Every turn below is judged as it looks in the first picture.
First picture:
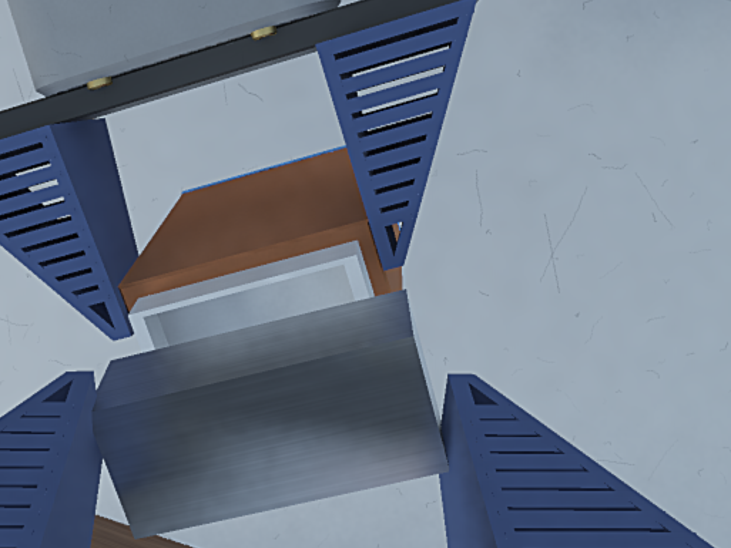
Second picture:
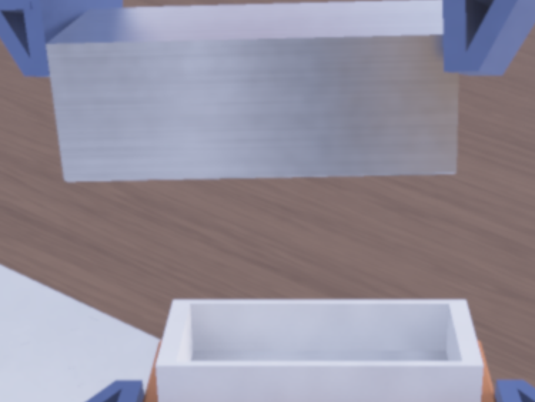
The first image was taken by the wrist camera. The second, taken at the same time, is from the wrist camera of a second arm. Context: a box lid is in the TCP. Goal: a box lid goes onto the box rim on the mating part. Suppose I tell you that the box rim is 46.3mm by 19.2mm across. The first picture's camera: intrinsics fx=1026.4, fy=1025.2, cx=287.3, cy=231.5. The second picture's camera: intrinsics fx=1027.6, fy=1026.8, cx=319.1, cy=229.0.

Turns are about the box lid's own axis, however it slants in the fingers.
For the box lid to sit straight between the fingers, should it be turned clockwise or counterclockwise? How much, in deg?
clockwise, 17°
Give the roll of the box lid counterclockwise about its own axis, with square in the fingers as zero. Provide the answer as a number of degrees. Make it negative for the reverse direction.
17
